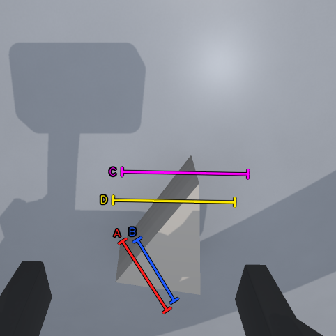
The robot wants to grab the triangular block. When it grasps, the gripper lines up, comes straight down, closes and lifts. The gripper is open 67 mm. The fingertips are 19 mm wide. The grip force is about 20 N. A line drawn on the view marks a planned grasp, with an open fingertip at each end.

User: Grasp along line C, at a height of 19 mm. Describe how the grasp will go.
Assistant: It's held firmly, and lifts cleanly.
